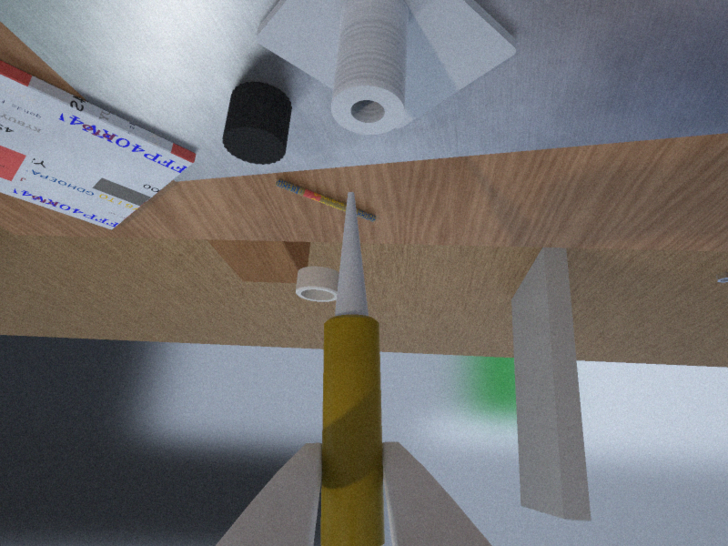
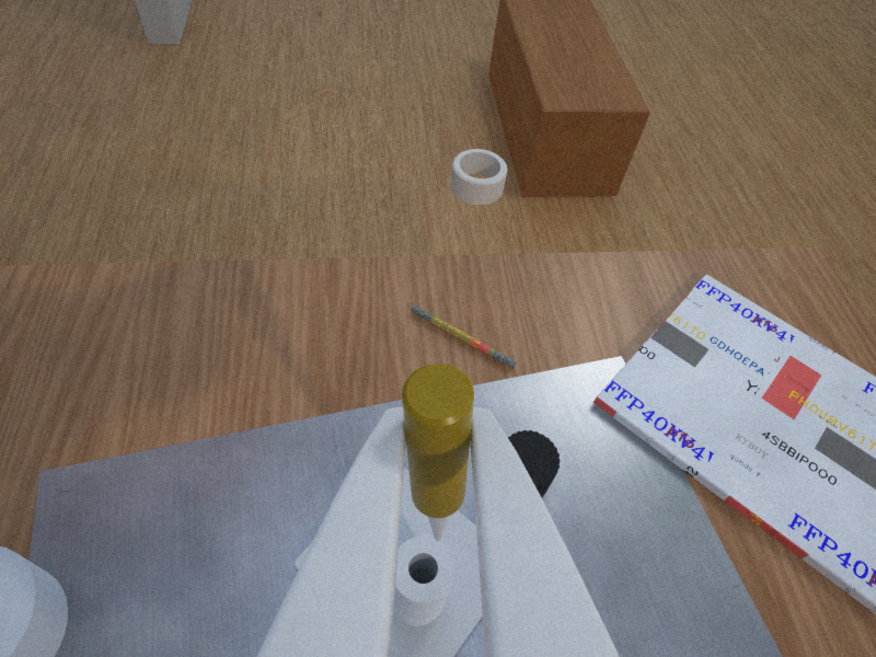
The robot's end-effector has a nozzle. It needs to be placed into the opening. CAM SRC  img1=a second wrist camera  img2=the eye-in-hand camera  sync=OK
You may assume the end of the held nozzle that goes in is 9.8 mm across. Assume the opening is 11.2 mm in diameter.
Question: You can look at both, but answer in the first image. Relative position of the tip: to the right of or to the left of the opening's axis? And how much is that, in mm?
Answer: 3 mm left
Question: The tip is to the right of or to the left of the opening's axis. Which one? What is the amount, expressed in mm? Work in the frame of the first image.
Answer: 3 mm left
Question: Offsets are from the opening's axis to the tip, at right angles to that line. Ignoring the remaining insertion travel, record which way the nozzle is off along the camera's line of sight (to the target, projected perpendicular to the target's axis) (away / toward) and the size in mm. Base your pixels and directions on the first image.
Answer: Away, 2 mm
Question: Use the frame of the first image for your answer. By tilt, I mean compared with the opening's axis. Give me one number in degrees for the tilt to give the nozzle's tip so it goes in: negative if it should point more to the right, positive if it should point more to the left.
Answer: -4°
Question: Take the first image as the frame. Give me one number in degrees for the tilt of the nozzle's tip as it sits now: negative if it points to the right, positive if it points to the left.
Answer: +4°
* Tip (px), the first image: (351, 193)
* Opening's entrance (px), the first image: (367, 111)
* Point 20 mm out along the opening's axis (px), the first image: (363, 163)
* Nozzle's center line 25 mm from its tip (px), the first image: (351, 268)
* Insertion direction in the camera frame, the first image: [0.06, -0.93, 0.36]
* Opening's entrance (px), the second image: (423, 568)
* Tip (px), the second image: (438, 538)
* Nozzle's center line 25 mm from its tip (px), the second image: (438, 512)
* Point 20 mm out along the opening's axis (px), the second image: (426, 552)
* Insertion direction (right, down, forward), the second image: [-0.08, 0.60, 0.80]
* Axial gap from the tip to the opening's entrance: 30 mm
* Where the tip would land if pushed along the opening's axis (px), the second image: (431, 563)
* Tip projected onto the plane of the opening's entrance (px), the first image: (357, 114)
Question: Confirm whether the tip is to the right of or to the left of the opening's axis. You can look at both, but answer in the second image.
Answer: Right
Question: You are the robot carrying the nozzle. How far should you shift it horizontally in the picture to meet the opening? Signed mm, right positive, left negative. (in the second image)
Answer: -3 mm
